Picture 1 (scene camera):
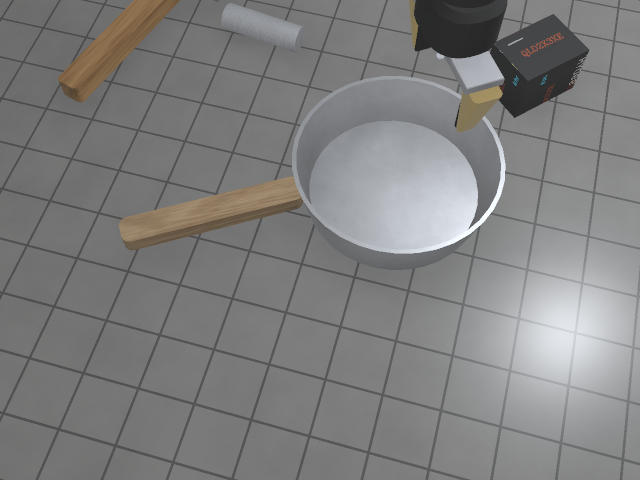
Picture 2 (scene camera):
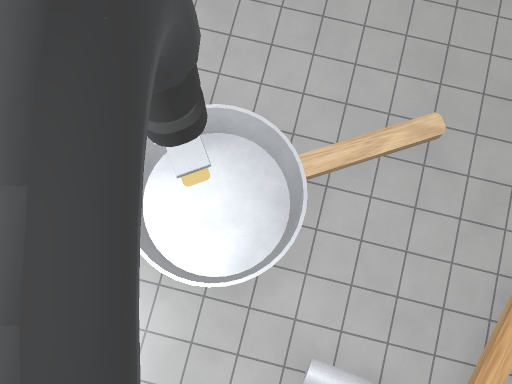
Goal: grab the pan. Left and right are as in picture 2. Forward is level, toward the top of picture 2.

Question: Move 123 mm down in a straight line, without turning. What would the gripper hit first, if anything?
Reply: Nothing
